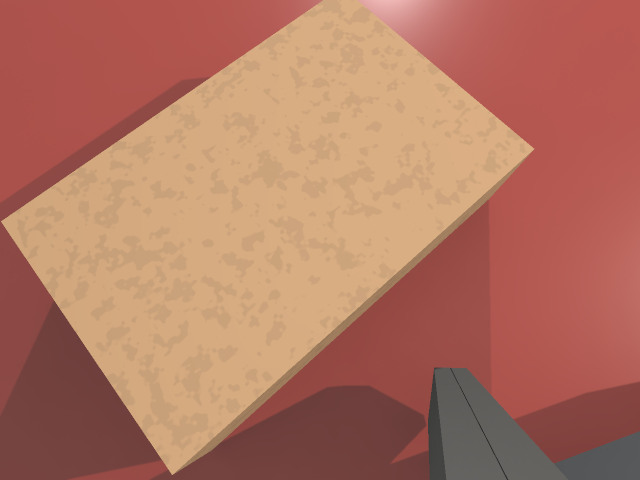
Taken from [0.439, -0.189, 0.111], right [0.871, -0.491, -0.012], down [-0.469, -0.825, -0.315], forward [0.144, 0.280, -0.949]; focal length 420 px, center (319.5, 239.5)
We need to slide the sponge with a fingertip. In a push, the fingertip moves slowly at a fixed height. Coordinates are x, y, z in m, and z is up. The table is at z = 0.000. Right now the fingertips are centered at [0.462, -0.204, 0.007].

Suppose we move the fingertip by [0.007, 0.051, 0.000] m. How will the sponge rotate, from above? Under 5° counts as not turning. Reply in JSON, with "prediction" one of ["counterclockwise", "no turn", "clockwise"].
{"prediction": "counterclockwise"}

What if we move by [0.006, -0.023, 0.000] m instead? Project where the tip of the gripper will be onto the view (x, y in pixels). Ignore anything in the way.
[527, 472]
